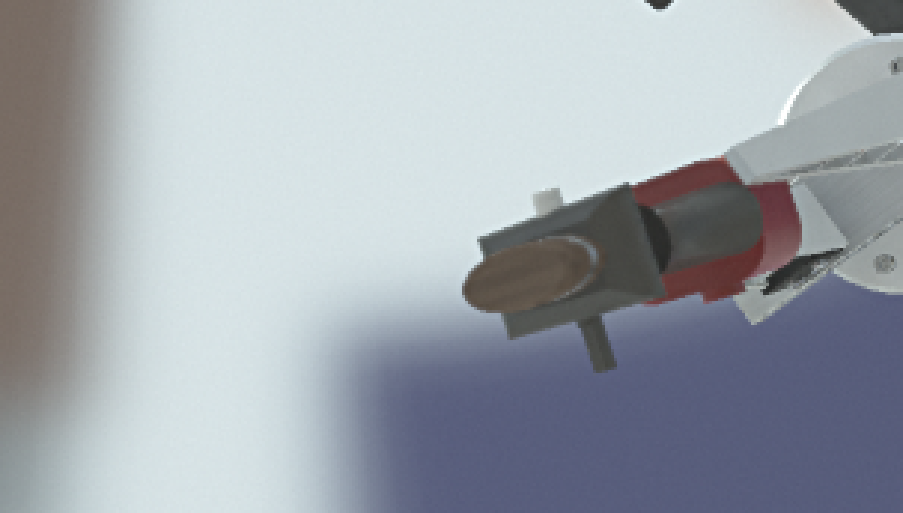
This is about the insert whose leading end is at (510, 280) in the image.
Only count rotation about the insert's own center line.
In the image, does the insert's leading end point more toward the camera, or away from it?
toward

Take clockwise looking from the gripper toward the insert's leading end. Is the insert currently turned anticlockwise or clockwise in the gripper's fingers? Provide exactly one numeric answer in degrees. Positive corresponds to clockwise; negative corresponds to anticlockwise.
-20

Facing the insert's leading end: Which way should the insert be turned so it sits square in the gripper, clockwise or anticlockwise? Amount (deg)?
anticlockwise, 20°
